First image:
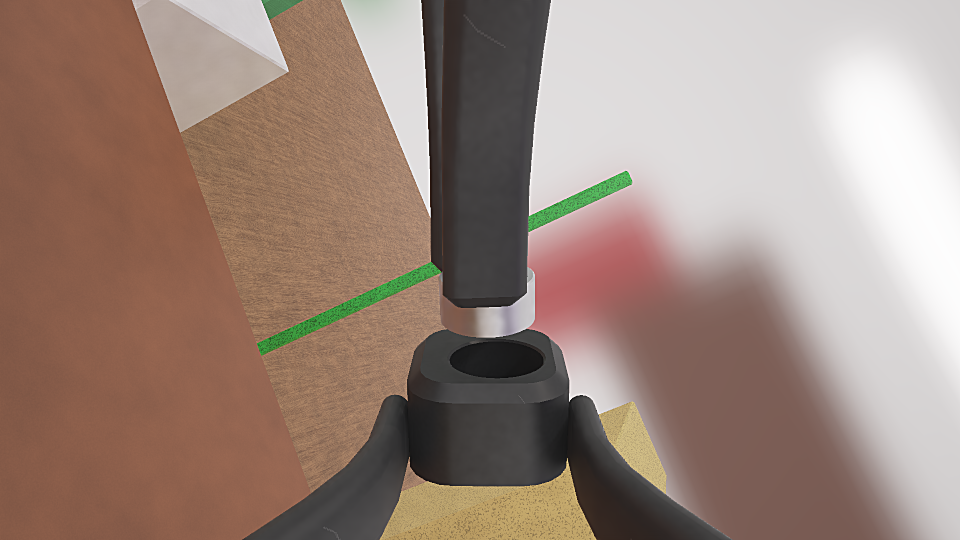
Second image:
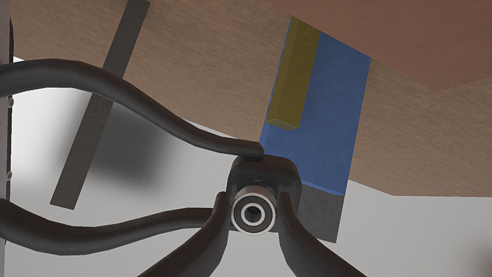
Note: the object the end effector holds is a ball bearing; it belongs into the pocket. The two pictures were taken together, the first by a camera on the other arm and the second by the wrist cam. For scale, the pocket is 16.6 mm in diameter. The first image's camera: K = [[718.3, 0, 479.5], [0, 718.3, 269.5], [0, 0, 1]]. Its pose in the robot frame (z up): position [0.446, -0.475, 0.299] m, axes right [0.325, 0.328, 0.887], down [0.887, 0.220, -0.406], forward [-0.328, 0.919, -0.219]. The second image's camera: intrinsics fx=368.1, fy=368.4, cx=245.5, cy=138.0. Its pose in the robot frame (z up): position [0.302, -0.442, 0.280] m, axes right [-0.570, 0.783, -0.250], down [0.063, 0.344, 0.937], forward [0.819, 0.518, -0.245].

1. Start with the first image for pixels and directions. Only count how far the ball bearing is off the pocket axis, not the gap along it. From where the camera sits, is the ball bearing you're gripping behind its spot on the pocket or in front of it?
In front
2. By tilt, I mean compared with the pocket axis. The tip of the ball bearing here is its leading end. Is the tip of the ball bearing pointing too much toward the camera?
No
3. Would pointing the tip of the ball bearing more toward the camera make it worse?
No
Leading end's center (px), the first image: [487, 316]
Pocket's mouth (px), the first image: [496, 357]
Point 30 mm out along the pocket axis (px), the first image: [497, 188]
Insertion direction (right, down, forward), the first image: [0.00, 0.96, 0.28]
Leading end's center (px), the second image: [254, 206]
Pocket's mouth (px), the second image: [257, 202]
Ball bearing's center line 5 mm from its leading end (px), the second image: [253, 211]
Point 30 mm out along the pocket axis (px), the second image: [255, 239]
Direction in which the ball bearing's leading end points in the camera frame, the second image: [0.12, -0.17, 0.98]
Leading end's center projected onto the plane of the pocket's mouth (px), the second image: [255, 198]
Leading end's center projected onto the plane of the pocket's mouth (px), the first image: [487, 359]
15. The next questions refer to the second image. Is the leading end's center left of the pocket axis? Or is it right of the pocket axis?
Left
